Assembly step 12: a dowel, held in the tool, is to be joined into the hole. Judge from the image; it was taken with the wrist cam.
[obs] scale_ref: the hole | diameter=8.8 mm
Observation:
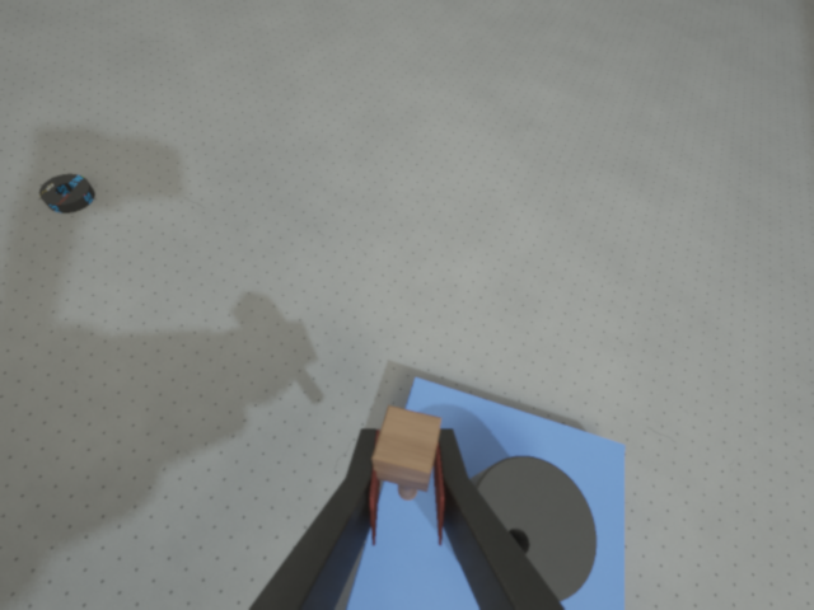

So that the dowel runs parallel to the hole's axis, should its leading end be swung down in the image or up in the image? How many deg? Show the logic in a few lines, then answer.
Leading end at (407, 489)
30 mm back along its center line: (407, 461)
If it were straight, that would be at (421, 476)
The difference has a component of 14.3 px up in the image
At about 3.69 px/mm, that's 14.3 / 3.69 = 3.9 mm
Its tail end leans asin(3.9 / 30) = 7° that way, so its leading end points down in the image
So: up, 7°
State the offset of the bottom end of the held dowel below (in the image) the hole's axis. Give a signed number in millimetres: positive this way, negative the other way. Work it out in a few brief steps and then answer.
Leading end at (407, 489), hole at (517, 542)
Gap along the axis ≈ 3.0 mm
Pushed straight in, it lands at (406, 491)
Its miss has a component of 50.4 px up in the image
Scale that way ≈ 3.22 px/mm
Offset = 50.4 / 3.22 = 15.7 mm
So: -15.7
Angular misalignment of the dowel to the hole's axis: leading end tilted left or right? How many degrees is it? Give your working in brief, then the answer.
Leading end at (407, 489)
30 mm back along its center line: (407, 461)
If it were straight, that would be at (421, 476)
The difference has a component of 13.2 px left
At about 3.45 px/mm, that's 13.2 / 3.45 = 3.8 mm
Its tail end leans asin(3.8 / 30) = 7° that way, so its leading end points right
So: right, 7°
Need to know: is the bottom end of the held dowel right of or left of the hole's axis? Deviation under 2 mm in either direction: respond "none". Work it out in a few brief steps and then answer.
Leading end at (407, 489), hole at (517, 542)
Gap along the axis ≈ 3.0 mm
Pushed straight in, it lands at (406, 491)
Its miss has a component of 107.6 px left
Scale that way ≈ 2.81 px/mm
Offset = 107.6 / 2.81 = 38.3 mm
So: left
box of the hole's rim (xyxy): [504, 528, 529, 557]
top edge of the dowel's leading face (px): (407, 479)
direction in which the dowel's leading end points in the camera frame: [0.00, 0.62, 0.78]
